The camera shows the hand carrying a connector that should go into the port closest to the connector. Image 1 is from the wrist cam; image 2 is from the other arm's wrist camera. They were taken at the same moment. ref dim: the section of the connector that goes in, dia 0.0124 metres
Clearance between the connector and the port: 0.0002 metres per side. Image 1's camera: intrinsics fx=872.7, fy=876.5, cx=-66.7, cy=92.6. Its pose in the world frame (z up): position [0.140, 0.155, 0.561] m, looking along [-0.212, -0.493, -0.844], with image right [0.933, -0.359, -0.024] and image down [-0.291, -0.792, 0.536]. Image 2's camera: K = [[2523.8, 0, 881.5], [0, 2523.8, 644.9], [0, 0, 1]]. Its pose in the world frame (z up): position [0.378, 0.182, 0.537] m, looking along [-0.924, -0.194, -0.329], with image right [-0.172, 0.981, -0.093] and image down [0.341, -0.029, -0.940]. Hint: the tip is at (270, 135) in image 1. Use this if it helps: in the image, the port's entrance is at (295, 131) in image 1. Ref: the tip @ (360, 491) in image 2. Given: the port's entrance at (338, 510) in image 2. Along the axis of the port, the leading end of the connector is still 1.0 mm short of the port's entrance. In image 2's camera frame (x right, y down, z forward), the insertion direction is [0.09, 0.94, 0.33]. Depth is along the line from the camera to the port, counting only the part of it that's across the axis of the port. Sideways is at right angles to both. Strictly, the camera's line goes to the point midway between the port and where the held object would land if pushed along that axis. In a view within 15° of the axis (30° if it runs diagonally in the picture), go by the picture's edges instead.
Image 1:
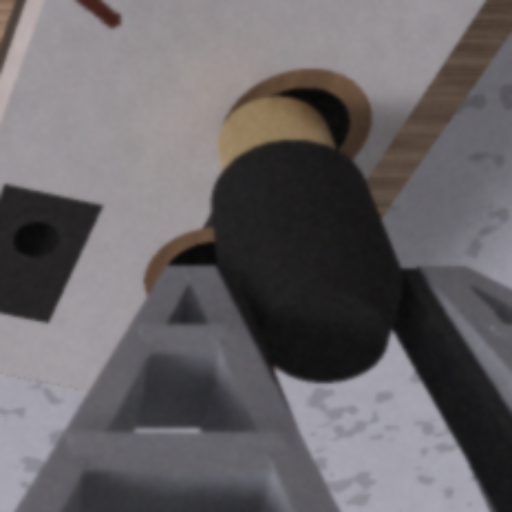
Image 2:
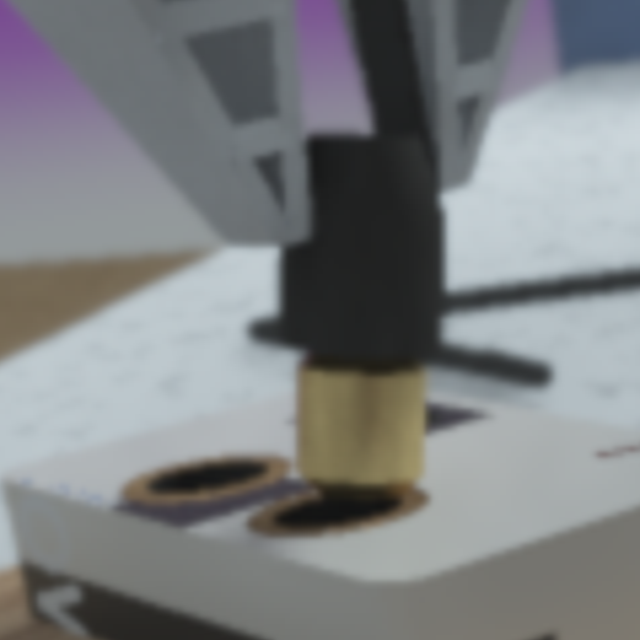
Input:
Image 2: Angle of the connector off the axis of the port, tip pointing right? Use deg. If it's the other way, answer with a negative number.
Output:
-10
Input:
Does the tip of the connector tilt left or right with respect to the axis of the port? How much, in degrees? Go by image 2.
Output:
10 degrees left
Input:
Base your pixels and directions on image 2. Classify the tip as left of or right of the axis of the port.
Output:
Right
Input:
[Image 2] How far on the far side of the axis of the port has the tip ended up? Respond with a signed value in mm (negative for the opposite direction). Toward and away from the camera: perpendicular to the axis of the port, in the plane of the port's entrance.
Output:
2.2
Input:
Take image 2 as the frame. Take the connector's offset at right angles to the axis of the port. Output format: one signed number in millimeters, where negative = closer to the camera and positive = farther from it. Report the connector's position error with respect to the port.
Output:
2.2
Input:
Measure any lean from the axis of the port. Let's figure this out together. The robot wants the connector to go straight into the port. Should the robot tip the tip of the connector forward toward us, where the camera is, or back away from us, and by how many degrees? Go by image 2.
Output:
Back away from us, 5 degrees.
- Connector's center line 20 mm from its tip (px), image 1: (297, 238)
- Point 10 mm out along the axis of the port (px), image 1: (324, 183)
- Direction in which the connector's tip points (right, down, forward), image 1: [0.20, -0.47, 0.86]
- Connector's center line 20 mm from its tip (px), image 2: (362, 285)
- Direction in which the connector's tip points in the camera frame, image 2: [-0.06, 0.97, 0.22]
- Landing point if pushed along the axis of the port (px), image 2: (361, 501)
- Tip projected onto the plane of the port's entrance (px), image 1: (268, 130)
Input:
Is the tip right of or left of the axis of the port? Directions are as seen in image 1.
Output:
Left
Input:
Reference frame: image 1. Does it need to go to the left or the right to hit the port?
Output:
right
